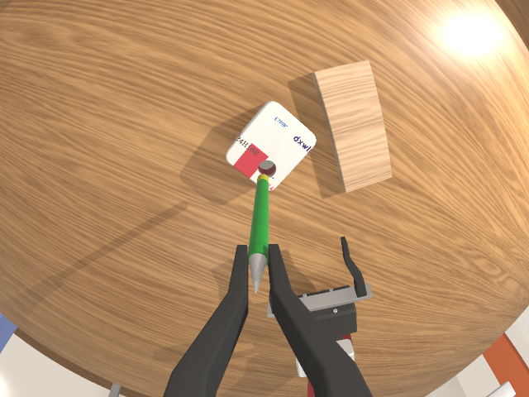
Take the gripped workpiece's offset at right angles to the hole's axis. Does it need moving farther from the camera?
No.

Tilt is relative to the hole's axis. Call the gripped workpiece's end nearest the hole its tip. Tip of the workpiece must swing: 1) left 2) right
1

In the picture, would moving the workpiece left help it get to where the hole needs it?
No

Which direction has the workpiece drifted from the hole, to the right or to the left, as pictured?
It has drifted to the left.

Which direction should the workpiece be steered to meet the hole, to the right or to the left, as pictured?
It should be steered to the right.
